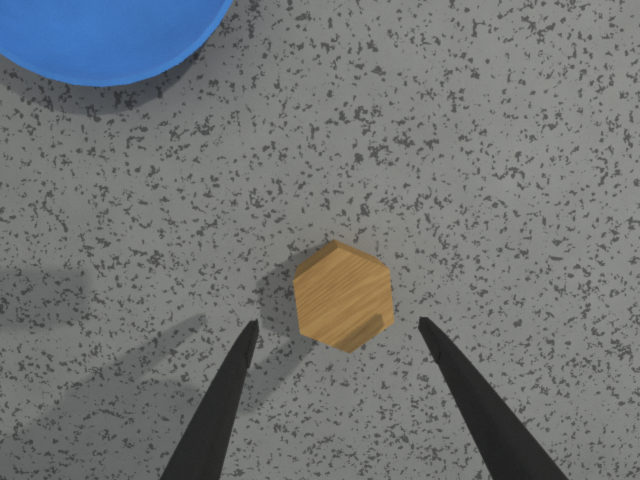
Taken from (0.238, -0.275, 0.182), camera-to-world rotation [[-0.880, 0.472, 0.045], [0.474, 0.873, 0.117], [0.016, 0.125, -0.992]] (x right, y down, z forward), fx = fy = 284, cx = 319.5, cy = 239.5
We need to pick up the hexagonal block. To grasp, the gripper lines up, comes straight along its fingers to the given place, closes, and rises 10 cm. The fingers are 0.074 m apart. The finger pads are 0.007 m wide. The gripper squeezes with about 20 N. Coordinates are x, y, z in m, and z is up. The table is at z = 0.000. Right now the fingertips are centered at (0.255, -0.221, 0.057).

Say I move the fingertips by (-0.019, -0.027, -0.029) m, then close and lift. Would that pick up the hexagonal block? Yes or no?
No
